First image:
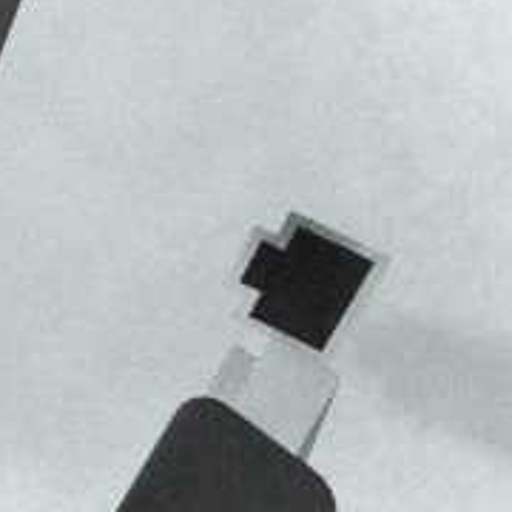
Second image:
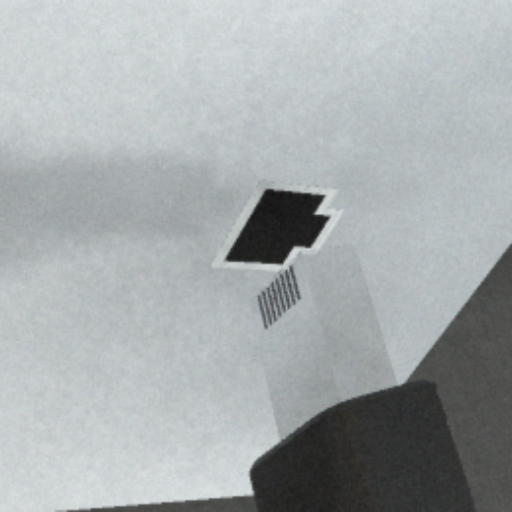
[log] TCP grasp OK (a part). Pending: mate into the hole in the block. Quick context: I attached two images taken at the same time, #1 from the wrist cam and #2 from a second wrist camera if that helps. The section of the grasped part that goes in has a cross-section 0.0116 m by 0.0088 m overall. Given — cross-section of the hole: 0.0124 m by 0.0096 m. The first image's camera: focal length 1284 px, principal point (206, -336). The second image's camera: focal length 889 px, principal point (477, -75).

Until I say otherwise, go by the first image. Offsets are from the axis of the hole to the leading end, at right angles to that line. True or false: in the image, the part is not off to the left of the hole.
False
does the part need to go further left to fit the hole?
no
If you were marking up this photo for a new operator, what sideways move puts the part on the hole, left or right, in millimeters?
Right, 1 mm
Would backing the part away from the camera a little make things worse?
Yes
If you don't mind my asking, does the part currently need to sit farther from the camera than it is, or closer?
closer
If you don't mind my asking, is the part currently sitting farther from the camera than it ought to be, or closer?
farther
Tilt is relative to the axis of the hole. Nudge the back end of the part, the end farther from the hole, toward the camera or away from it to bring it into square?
Away from it
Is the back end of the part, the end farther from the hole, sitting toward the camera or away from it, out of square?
Toward the camera
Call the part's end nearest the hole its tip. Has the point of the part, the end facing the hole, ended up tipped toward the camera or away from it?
Away from it
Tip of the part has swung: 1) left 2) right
2
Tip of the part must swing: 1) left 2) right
1
